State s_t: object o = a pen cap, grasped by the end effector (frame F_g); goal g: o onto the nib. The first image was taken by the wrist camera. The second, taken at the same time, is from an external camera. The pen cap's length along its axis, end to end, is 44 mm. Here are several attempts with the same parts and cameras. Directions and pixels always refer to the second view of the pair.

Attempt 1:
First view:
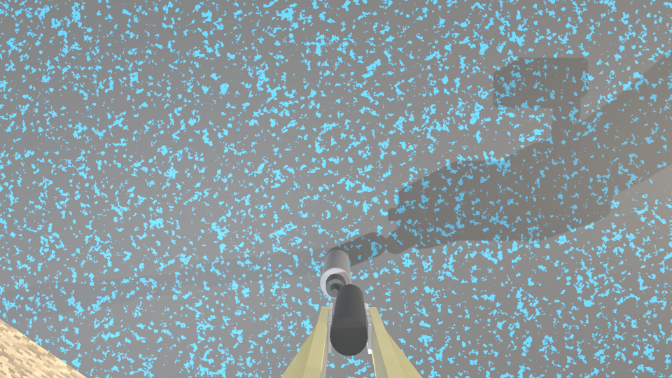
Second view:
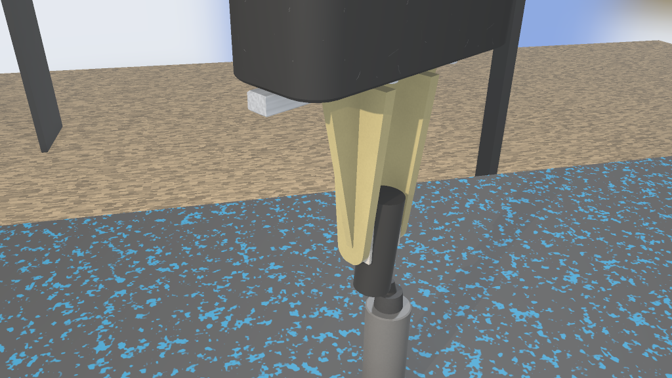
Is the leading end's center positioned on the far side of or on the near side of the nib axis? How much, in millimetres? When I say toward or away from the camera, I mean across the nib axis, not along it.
Near side, 5.4 mm
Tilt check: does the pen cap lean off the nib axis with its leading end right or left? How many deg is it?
Left, 4.4°
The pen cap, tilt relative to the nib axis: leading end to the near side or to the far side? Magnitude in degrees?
0.0°
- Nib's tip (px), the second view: x=390, y=280
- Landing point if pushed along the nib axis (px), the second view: x=371, y=286
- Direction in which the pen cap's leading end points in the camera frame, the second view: [-0.08, 0.88, 0.47]

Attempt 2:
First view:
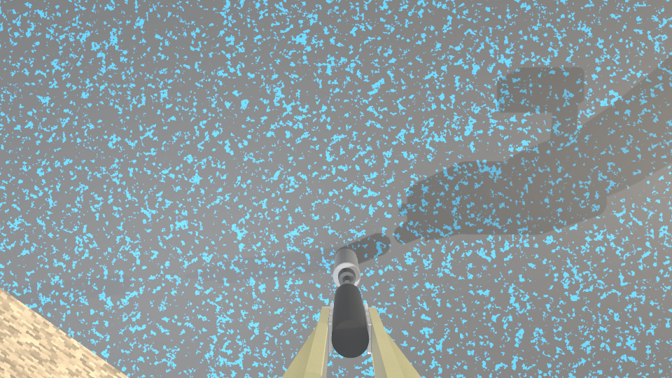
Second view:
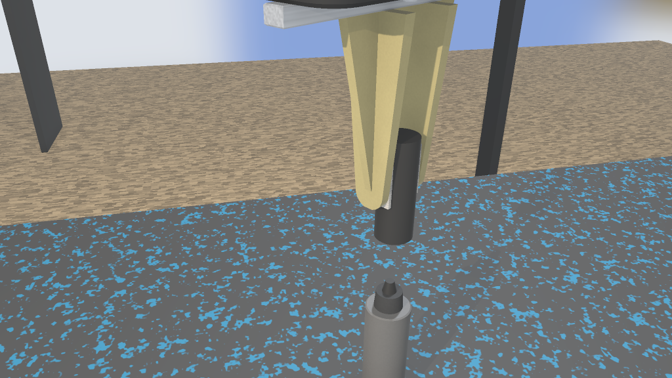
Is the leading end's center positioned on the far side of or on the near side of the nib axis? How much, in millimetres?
0.0 mm
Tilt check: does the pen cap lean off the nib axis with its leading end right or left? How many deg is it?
0.0°
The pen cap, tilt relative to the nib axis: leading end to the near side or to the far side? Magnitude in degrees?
0.0°
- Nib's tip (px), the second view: x=390, y=280
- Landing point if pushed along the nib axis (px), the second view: x=390, y=280
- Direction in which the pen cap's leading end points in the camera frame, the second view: [-0.01, 0.89, 0.46]

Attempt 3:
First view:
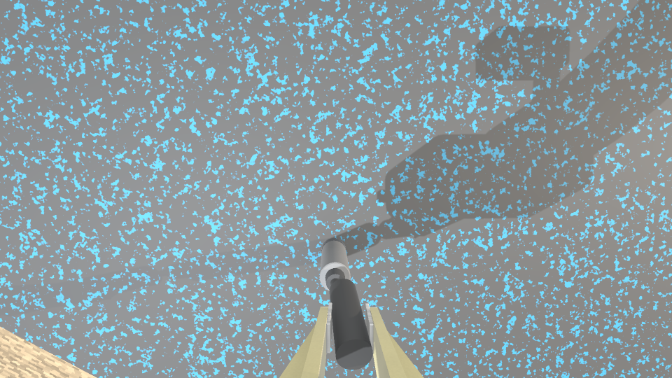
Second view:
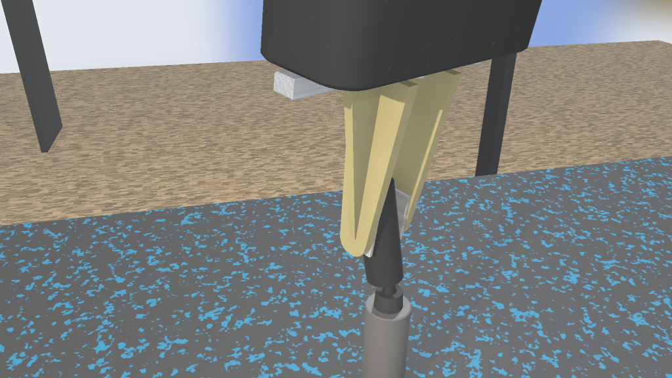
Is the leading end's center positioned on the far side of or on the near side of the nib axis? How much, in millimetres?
Near side, 3.4 mm
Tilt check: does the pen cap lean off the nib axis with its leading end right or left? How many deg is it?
Right, 8.7°
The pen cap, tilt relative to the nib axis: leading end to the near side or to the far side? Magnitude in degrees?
Near side, 1.9°
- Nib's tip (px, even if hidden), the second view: x=390, y=280
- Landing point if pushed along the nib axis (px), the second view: x=384, y=284
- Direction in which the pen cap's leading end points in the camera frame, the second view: [0.14, 0.90, 0.41]
